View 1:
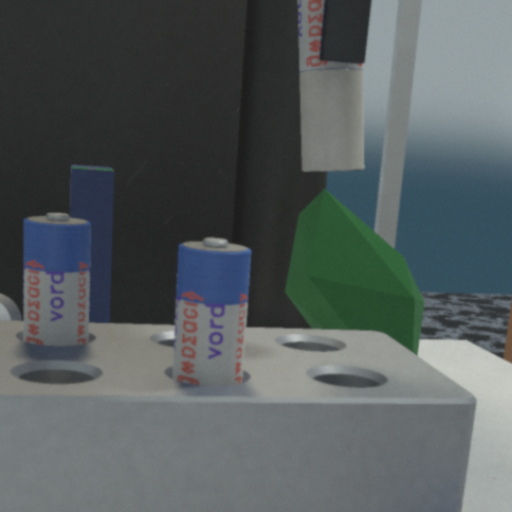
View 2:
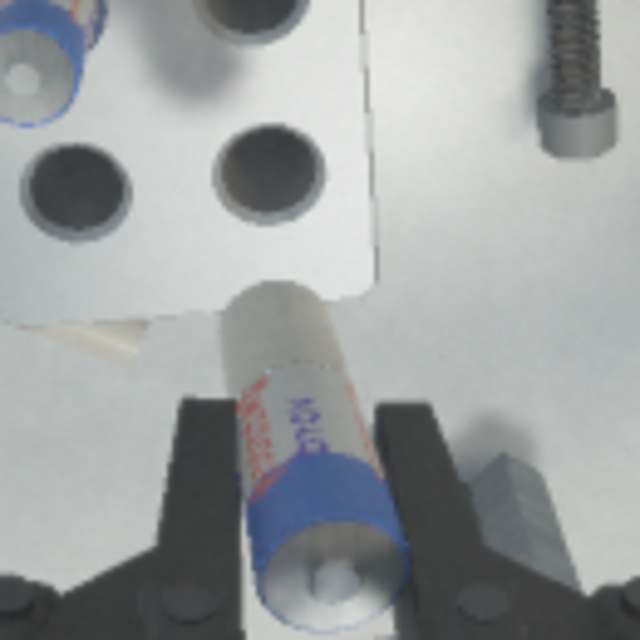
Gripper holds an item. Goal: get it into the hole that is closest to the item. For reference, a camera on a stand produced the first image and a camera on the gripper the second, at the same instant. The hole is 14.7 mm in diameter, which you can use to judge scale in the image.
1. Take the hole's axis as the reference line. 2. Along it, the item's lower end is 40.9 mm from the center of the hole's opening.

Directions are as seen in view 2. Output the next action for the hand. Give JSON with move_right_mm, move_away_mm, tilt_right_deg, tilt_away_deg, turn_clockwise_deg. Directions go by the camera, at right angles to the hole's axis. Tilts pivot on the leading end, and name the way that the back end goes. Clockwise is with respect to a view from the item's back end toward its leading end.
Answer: {"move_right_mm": 1.5, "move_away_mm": -1.2, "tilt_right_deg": -4, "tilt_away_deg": 5, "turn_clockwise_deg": 0}
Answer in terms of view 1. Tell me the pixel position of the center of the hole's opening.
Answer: (310, 342)
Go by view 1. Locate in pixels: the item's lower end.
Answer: (333, 171)
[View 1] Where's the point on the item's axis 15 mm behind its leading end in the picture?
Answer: (331, 102)
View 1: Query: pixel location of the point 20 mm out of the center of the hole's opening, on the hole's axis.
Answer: (318, 260)
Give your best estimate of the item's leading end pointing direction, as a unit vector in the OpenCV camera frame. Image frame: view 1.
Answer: [0.03, 0.97, 0.23]
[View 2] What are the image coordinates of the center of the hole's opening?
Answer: (269, 175)
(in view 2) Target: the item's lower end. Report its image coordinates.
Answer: (274, 329)
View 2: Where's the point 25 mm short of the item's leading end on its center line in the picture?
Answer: (299, 434)
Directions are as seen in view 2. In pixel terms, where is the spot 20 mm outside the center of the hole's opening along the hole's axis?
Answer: (276, 238)
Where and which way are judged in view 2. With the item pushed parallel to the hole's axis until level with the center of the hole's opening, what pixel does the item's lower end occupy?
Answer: (260, 183)
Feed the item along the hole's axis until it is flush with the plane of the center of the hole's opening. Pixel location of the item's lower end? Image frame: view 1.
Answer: (317, 344)
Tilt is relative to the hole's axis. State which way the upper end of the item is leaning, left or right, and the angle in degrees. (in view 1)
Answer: Left, 6 degrees
